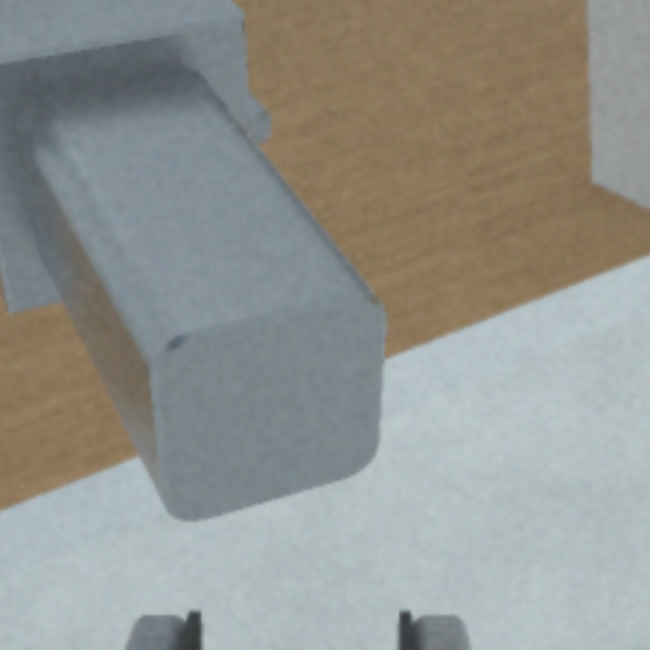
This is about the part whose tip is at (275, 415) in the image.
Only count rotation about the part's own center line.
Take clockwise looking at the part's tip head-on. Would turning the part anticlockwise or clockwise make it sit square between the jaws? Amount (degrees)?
Clockwise, 2°
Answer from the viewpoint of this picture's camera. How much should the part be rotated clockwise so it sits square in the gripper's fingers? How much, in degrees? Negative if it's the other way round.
2
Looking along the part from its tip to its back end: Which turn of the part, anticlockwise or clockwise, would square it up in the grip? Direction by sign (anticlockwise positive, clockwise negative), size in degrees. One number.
-2
